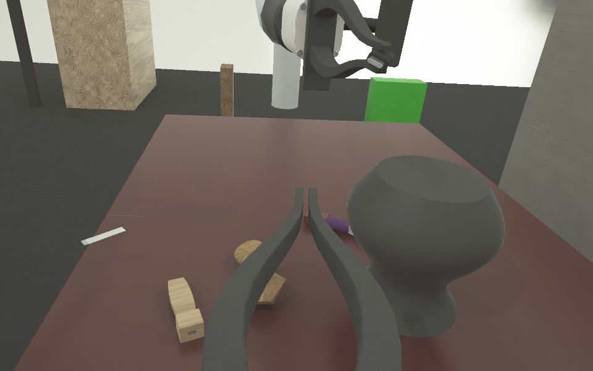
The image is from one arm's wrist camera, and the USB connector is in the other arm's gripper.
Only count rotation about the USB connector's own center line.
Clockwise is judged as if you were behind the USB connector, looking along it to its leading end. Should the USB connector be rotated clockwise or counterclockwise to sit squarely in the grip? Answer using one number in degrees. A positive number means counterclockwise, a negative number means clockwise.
-20

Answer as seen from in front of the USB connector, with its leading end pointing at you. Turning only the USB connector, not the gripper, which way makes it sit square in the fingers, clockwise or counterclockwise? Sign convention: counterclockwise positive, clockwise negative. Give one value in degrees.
20

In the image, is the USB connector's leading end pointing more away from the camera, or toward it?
toward

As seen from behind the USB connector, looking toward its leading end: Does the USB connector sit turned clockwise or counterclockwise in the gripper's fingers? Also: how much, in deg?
counterclockwise, 20 degrees

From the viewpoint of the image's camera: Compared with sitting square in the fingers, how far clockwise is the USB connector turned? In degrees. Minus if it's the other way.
20
